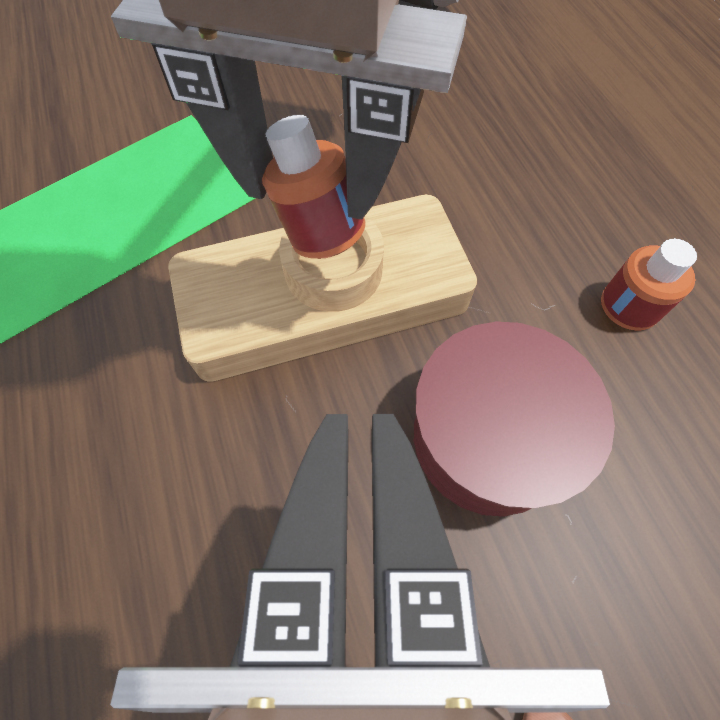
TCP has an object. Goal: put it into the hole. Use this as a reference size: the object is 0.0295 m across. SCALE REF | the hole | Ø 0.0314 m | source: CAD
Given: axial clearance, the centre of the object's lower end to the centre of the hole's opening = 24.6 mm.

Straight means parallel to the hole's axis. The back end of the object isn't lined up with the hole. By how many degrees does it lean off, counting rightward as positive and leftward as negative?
-14°

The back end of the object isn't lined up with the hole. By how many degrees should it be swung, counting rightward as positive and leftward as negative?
+14°

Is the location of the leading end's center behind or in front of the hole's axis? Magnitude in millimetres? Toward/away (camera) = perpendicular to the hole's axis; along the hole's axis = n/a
In front, 14.4 mm

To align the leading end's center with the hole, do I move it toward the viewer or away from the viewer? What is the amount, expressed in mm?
Away, 14.4 mm

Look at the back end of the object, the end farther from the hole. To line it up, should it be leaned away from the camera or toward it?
Toward it

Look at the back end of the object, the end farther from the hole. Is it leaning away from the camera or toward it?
Away

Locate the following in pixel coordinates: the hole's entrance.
[331, 246]

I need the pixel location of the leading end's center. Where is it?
[329, 236]

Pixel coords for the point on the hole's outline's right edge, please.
[366, 243]

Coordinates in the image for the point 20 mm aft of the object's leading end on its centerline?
[312, 191]

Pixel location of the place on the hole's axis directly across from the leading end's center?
[328, 207]

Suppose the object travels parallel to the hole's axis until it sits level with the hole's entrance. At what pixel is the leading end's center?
[333, 273]

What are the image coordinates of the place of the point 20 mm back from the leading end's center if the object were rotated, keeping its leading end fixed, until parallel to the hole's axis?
[326, 198]
